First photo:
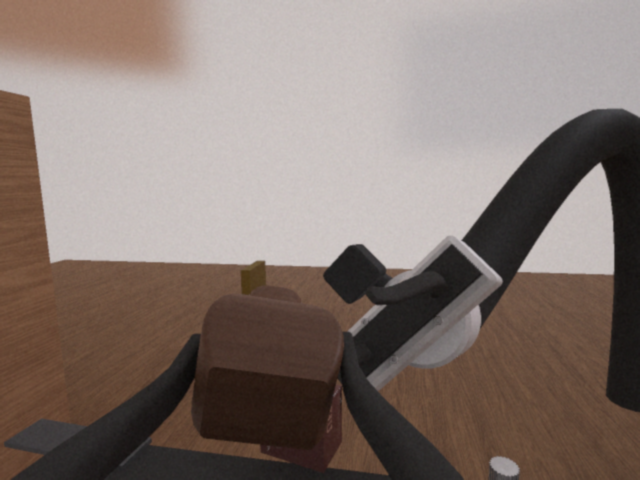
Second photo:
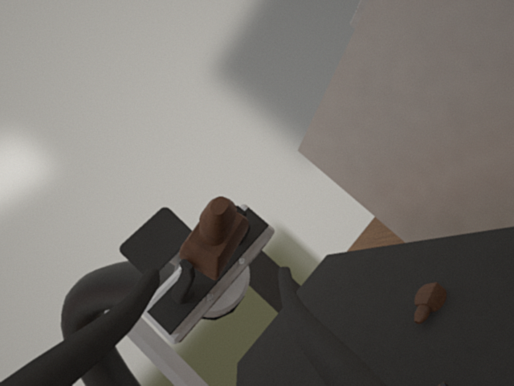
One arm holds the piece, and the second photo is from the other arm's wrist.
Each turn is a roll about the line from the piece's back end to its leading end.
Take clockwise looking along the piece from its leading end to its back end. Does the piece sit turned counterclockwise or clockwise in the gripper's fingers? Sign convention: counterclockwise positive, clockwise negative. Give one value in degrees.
+12

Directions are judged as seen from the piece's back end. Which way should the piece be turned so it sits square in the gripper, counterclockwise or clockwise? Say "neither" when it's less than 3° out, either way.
Counterclockwise

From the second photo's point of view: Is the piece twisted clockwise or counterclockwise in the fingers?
Counterclockwise

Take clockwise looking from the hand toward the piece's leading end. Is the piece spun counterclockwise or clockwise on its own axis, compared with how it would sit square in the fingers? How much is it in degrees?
12° clockwise
